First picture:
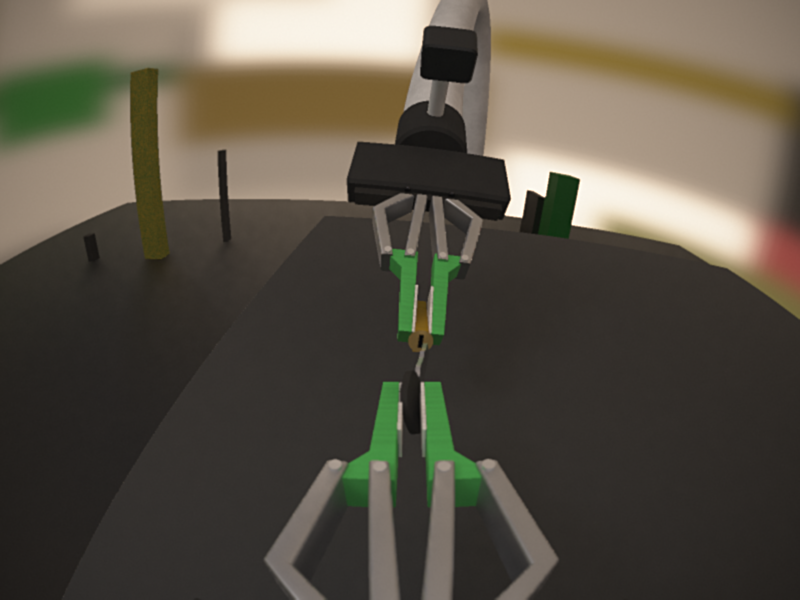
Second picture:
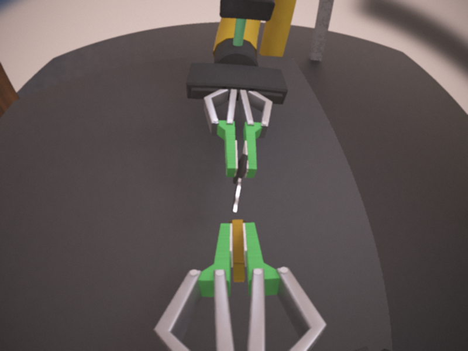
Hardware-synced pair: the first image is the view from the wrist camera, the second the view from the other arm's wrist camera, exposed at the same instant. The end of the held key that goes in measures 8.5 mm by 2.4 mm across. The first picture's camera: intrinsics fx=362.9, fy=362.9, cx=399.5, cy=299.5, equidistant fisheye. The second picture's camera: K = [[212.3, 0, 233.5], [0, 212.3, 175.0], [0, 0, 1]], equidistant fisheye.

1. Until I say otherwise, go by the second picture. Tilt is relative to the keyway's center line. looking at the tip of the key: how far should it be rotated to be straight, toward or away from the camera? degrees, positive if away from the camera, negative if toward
+8°

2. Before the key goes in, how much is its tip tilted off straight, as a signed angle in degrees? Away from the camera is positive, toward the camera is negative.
-8°
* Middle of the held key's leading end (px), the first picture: (425, 345)
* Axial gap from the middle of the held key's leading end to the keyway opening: 8.2 mm
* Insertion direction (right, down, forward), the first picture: [0.03, -0.36, 0.93]
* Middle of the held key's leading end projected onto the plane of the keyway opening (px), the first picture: (425, 338)

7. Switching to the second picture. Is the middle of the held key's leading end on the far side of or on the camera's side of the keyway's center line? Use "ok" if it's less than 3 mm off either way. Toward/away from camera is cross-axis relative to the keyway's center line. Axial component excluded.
ok

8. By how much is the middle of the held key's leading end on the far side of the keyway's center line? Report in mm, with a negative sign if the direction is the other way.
-2.1

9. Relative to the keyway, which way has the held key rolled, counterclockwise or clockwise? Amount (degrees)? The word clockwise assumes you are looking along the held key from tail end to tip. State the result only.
Counterclockwise, 22°
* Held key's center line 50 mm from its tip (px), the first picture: (412, 408)
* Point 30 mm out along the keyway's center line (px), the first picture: (422, 368)

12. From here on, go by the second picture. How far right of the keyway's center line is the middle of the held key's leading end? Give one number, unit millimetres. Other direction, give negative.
-2.4

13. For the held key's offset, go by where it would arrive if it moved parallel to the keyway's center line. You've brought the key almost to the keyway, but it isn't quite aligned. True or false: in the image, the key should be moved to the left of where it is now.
False

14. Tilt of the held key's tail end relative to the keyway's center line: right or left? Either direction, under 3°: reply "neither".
Right
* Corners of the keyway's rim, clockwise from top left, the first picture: (419, 334), (424, 334), (422, 348), (417, 347)

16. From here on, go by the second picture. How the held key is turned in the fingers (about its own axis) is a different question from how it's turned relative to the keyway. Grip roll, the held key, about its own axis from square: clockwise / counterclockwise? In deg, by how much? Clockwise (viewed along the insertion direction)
Counterclockwise, 15°
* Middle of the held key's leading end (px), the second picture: (234, 212)
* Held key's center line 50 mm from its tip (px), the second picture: (240, 165)
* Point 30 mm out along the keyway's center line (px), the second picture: (236, 189)
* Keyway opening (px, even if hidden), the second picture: (237, 222)
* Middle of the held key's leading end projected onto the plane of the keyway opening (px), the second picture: (234, 221)
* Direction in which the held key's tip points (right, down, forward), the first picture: [0.18, -0.47, 0.86]
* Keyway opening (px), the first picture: (420, 341)
